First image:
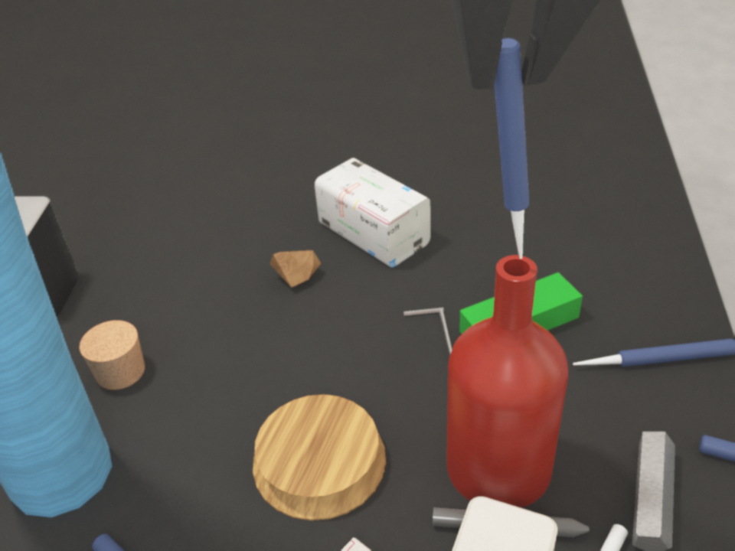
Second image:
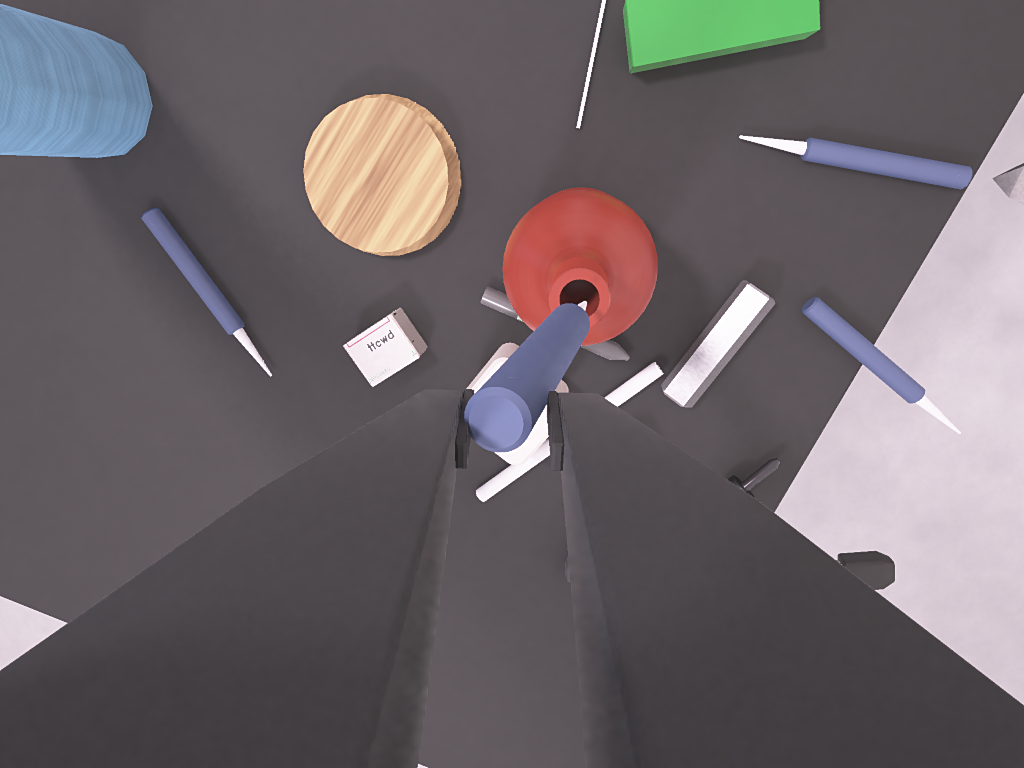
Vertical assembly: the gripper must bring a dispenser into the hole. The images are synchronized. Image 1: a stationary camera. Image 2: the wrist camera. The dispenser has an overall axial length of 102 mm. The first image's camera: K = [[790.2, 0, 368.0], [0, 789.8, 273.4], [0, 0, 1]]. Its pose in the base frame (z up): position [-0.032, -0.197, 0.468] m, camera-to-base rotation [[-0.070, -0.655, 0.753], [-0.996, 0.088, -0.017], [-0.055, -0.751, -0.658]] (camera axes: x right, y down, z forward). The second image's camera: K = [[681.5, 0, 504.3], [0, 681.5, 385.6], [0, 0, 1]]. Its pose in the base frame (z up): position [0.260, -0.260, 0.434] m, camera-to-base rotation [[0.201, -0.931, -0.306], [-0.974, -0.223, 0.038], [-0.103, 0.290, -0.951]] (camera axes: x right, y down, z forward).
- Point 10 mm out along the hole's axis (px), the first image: [518, 250]
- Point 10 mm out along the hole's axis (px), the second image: [579, 305]
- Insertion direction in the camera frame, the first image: [0.06, 0.75, 0.66]
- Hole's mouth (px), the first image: [516, 267]
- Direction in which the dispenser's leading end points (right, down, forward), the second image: [0.23, -0.28, 0.93]
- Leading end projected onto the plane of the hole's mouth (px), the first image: [520, 267]
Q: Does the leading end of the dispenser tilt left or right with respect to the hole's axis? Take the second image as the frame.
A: Right
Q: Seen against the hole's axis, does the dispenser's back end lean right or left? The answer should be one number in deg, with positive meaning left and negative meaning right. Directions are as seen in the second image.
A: 8
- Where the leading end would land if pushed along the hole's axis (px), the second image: [584, 299]
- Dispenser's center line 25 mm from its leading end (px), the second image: [572, 319]
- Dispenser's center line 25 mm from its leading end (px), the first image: [517, 213]
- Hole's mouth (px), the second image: [579, 299]
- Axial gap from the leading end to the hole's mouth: 5.2 mm
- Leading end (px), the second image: [584, 302]
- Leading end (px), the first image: [520, 257]
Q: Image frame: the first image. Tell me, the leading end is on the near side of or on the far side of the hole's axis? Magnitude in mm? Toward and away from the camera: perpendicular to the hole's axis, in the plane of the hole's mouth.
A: 0.6 mm to the far side
